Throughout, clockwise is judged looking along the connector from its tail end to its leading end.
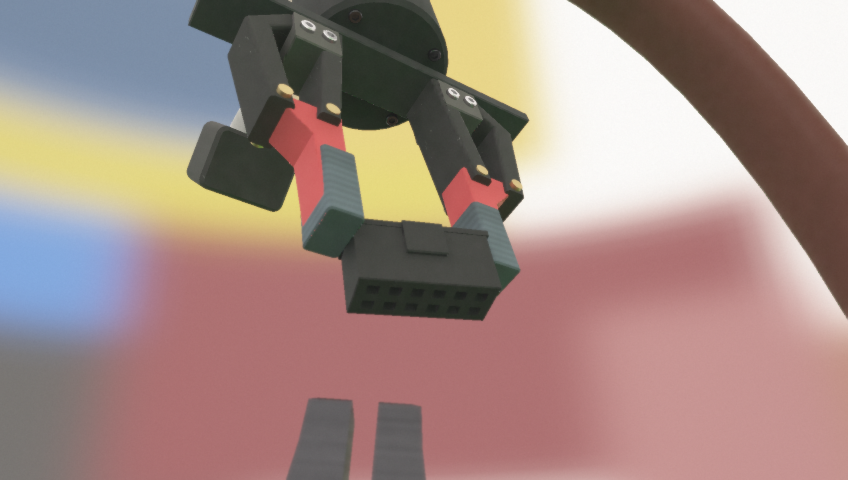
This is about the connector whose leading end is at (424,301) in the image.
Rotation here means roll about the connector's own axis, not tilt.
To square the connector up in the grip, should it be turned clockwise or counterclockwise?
Counterclockwise
